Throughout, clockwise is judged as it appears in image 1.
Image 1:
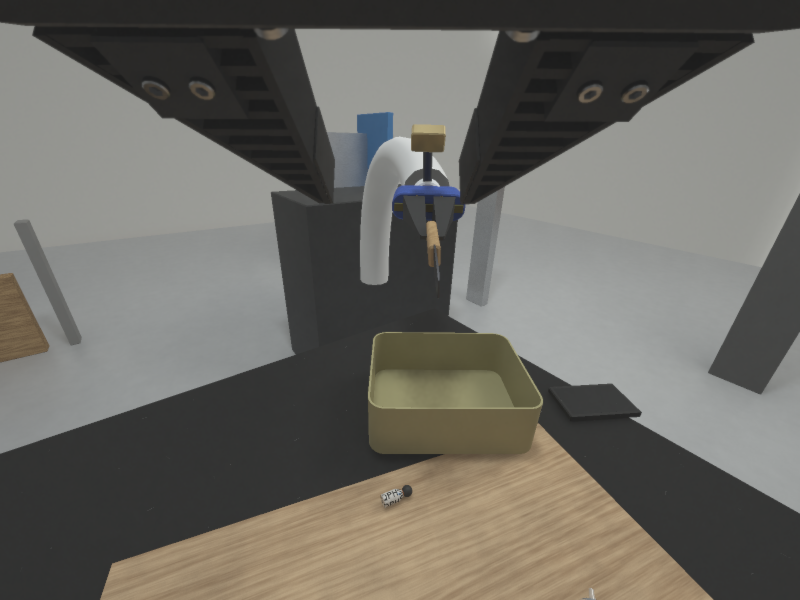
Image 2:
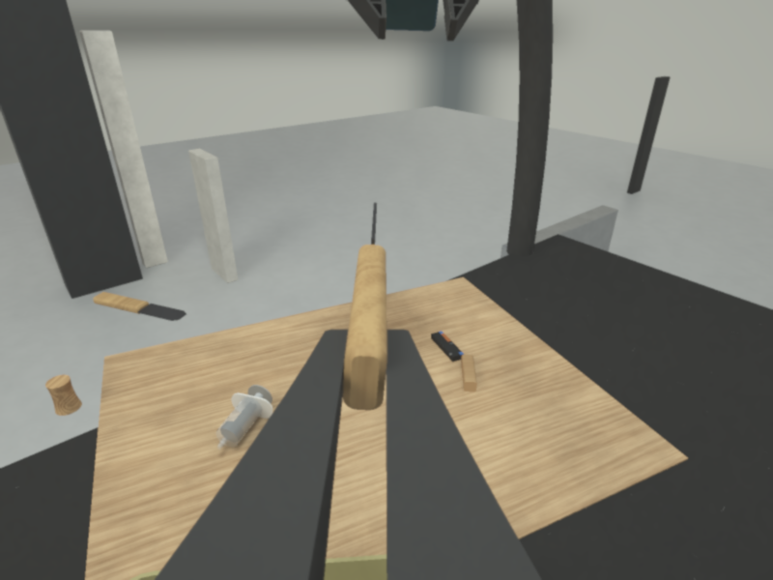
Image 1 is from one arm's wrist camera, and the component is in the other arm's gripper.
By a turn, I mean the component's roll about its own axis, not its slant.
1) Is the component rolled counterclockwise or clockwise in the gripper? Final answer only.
counterclockwise
